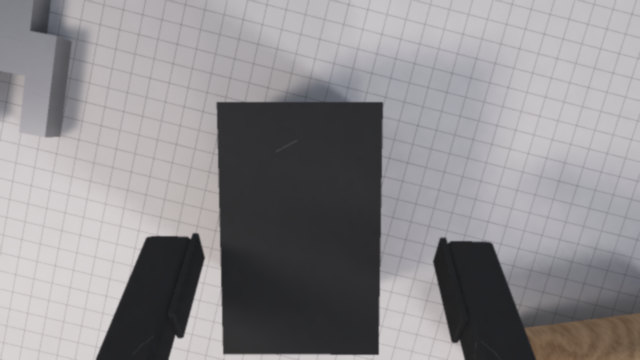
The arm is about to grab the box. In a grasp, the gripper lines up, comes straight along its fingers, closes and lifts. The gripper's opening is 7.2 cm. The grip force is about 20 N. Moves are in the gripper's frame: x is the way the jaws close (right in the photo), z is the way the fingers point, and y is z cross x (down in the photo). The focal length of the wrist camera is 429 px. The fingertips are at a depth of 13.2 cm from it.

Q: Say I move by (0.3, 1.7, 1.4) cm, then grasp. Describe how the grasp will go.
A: It's held firmly, and lifts cleanly.

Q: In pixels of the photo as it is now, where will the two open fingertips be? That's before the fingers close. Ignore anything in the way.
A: (227, 245) and (428, 248)

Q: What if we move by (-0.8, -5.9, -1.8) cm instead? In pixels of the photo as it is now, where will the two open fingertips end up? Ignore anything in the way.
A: (85, 113) and (471, 120)

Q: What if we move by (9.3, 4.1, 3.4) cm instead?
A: (450, 249) and (617, 252)
